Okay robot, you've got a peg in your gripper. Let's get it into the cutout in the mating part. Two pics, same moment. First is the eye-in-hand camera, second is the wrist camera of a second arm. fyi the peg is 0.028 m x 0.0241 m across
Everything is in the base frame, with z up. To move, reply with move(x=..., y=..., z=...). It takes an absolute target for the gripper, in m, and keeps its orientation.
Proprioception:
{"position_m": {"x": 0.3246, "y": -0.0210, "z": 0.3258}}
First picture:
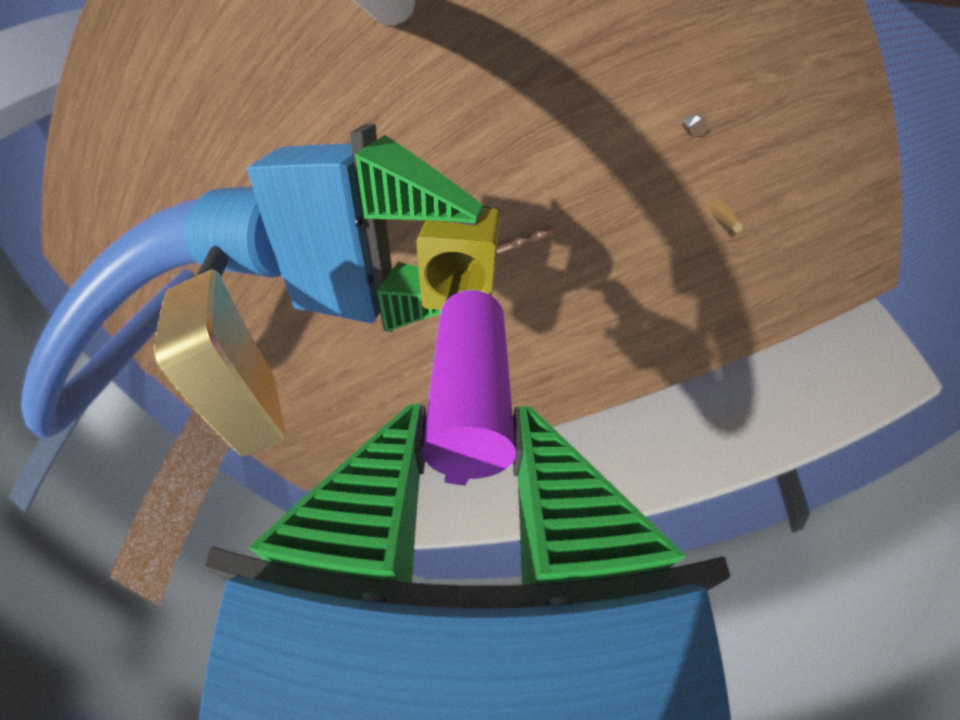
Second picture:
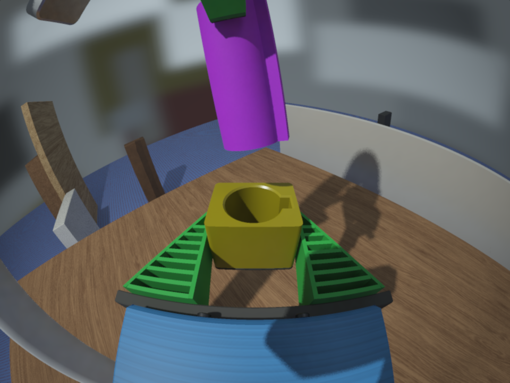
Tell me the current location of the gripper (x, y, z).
{"x": 0.3246, "y": -0.0210, "z": 0.3258}
